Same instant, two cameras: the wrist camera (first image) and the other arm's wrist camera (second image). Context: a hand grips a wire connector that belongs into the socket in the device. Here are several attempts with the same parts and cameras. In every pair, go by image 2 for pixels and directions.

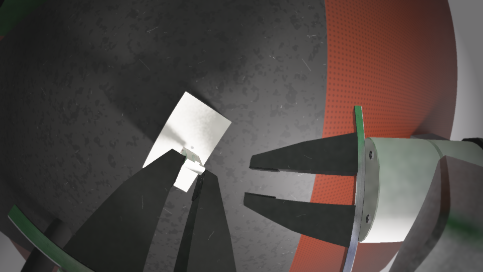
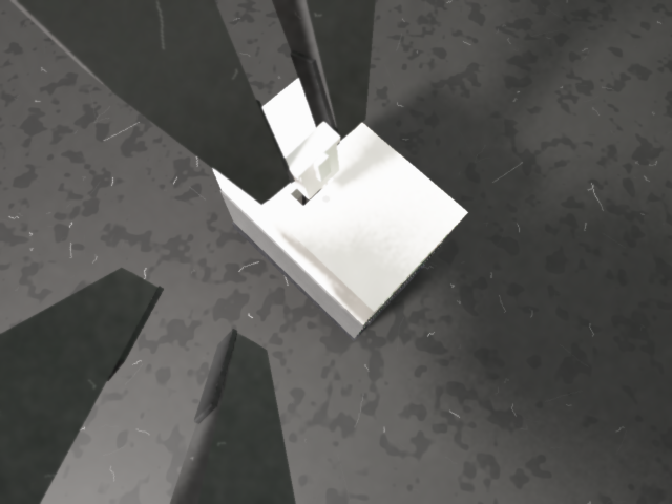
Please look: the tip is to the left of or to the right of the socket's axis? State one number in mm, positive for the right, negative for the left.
+1.7
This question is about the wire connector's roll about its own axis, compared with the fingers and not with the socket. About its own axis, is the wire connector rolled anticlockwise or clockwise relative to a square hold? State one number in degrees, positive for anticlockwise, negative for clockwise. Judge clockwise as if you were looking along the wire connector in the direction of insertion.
+0.1
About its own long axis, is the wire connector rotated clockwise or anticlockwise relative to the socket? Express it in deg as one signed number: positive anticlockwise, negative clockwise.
-1.8
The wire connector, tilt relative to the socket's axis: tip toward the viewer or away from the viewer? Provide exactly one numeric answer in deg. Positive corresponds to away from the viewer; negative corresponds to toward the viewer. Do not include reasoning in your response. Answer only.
+8.1
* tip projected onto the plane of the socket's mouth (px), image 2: x=317, y=193

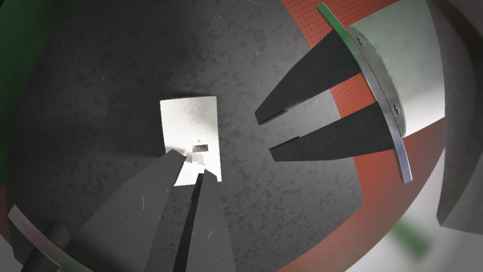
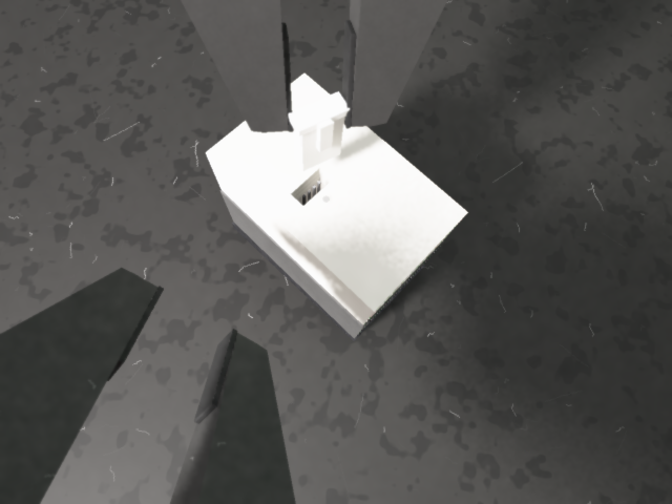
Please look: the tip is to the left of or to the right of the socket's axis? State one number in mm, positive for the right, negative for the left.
+1.3
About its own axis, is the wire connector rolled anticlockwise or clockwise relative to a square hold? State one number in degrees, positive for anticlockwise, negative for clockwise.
+21.7
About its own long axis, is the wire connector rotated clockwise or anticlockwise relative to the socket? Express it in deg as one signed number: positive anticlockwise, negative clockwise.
-17.2
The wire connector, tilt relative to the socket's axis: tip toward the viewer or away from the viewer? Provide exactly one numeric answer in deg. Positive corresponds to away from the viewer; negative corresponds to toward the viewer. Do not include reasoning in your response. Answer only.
0.0
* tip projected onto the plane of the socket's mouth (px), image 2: x=317, y=172

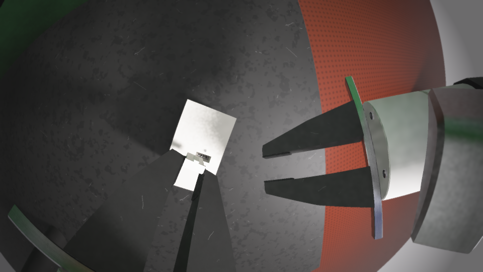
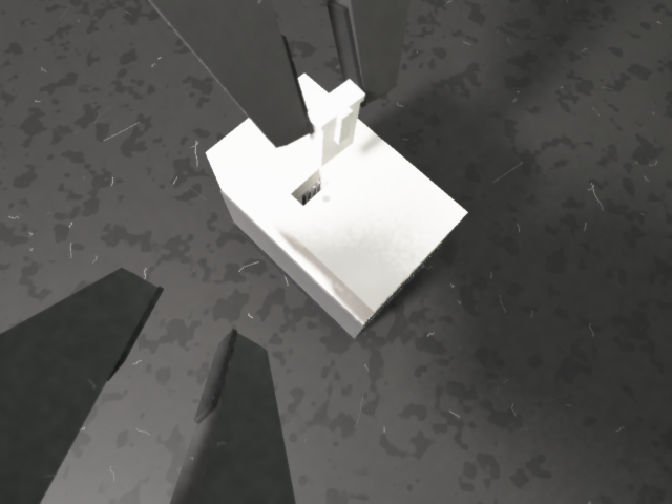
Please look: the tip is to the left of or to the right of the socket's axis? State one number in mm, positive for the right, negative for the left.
+4.7
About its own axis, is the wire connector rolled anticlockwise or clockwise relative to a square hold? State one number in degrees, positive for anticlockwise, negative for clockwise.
+9.6
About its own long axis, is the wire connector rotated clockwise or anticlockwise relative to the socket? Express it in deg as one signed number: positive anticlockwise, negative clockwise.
-4.5
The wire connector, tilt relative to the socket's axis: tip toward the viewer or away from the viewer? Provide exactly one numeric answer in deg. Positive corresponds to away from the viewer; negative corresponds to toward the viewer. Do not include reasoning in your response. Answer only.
0.0
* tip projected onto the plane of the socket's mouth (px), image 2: x=329, y=170

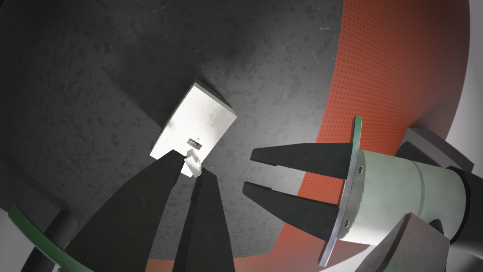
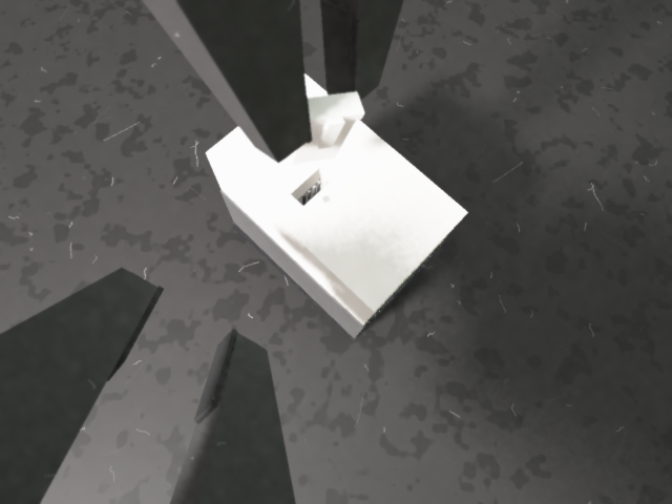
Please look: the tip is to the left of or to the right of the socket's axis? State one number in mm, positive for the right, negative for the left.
-0.3
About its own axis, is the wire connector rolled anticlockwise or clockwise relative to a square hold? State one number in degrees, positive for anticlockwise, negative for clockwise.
-28.3
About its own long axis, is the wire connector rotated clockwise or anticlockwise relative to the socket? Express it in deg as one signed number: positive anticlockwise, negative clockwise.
-28.3
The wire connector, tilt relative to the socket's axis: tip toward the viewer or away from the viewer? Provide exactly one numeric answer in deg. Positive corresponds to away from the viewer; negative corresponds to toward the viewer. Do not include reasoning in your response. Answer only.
+1.5
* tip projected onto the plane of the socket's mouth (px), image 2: x=310, y=186
